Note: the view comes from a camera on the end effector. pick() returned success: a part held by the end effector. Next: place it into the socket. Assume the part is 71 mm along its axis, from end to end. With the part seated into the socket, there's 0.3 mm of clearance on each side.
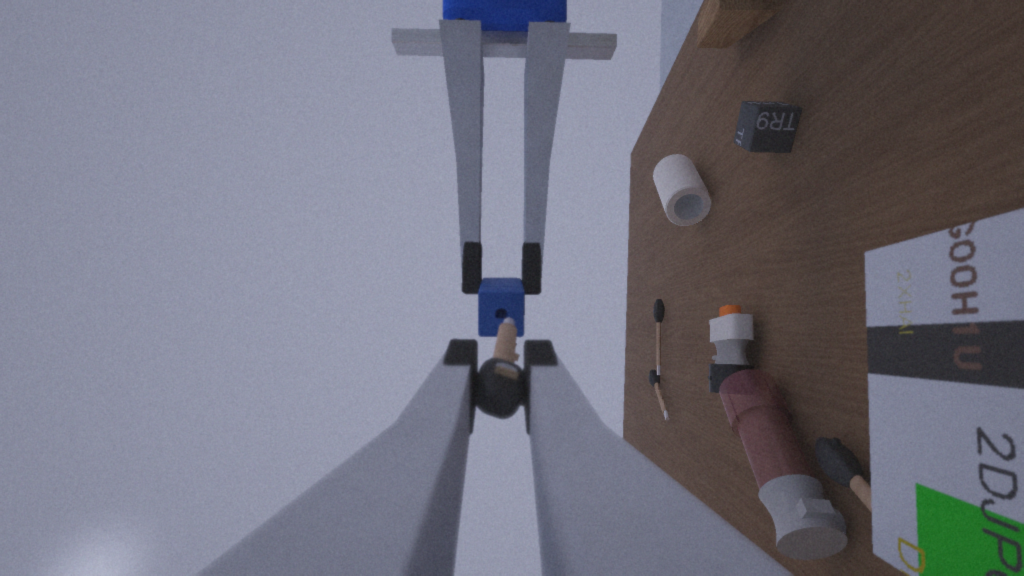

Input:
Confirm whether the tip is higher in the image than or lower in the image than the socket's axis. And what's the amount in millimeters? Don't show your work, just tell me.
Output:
lower, 2.9 mm

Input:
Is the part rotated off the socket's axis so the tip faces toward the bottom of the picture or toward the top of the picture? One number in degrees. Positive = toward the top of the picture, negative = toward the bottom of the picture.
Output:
0

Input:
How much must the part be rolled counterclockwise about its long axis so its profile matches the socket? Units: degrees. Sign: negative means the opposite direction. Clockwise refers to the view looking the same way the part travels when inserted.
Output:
18

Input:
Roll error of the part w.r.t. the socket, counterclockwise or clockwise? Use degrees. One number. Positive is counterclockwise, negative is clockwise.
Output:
-18

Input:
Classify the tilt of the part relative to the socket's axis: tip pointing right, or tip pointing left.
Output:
right

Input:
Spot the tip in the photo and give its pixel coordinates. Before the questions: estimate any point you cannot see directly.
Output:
[508, 323]

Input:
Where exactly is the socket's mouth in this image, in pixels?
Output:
[501, 314]

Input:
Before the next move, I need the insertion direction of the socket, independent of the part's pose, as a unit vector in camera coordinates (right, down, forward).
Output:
[-0.02, -0.16, 0.99]

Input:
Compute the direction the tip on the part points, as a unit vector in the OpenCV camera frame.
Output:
[0.03, -0.16, 0.99]

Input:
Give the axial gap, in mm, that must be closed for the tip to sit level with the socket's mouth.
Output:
Unclear when looking along the axis: about 0 to 13 mm. A look from the side would settle it.

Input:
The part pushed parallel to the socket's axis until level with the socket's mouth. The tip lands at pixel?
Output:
[508, 322]

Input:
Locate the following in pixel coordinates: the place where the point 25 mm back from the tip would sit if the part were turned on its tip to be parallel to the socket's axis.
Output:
[510, 342]

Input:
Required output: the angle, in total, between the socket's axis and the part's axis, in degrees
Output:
3 deg
